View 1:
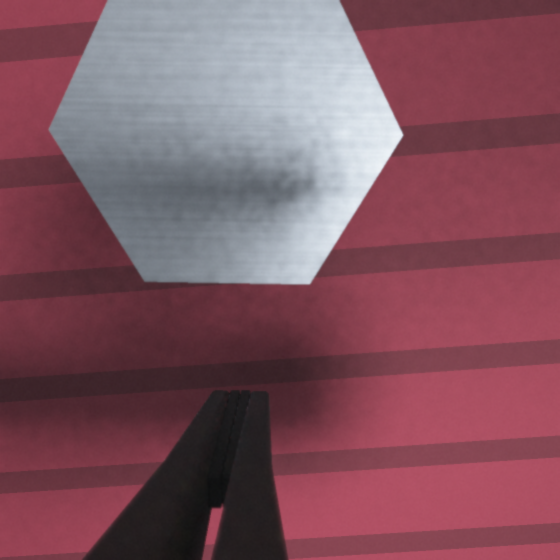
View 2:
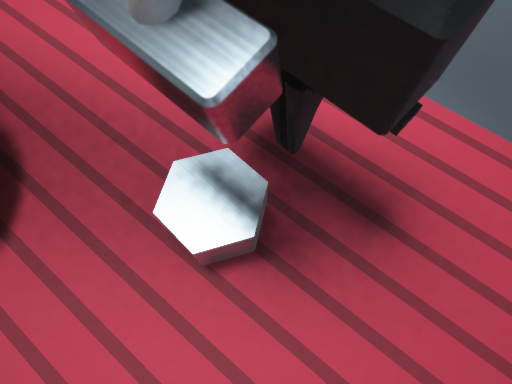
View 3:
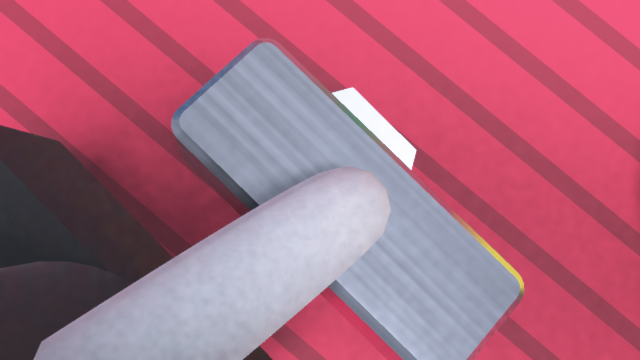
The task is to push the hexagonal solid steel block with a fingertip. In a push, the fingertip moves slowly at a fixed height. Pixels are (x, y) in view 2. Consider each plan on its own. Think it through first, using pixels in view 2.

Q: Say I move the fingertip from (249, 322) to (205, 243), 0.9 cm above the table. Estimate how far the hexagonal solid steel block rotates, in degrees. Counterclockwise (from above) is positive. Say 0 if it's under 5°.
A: Center of mass: (215, 207)
Looking along the push, its line passes 1.4 cm left of the center of mass.
Pushing on the left turns it clockwise.
Answer: -17

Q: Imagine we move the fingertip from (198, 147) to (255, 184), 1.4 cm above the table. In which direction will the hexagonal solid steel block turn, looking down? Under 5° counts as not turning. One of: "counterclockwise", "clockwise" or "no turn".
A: Center of mass: (215, 207)
Looking along the push, its line passes 2.5 cm left of the center of mass.
Pushing on the left turns it clockwise.
Answer: clockwise

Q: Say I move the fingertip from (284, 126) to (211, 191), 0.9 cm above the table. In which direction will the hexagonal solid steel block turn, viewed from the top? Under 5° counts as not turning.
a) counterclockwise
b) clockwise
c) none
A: Center of mass: (215, 207)
Looking along the push, its line passes 1.1 cm right of the center of mass.
Pushing on the right turns it counterclockwise.
Answer: a
